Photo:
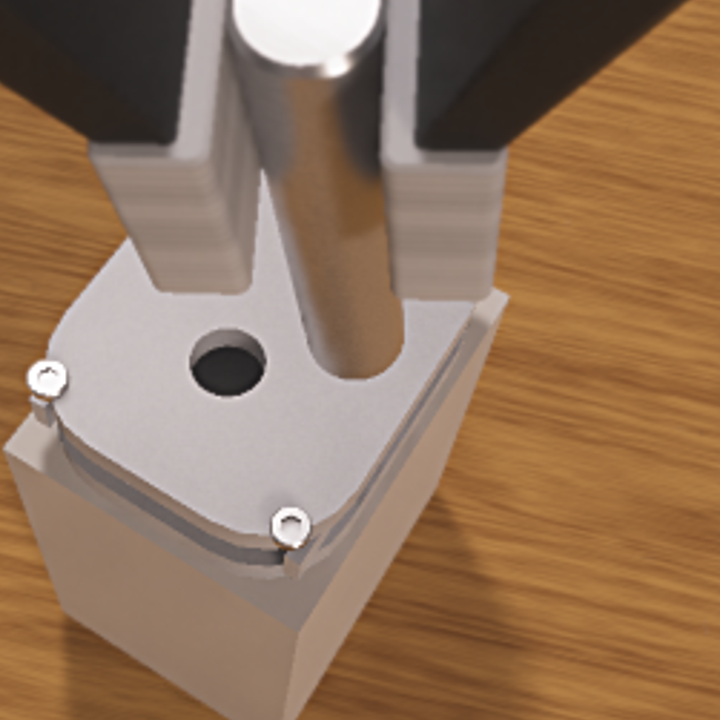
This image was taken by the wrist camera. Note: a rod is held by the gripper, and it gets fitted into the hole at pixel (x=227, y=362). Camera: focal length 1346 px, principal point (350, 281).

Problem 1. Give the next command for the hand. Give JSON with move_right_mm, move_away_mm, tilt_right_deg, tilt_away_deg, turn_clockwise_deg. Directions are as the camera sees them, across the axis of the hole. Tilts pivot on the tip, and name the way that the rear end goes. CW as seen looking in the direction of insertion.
{"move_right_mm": -17.9, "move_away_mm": 21.1, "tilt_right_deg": 7, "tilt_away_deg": 8, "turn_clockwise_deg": 0}
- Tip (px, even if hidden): (356, 335)
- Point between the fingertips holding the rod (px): (329, 163)
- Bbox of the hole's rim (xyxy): [189, 328, 266, 397]
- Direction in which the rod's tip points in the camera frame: [0.05, 0.37, 0.93]
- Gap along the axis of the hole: 54 mm
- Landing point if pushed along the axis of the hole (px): (327, 489)
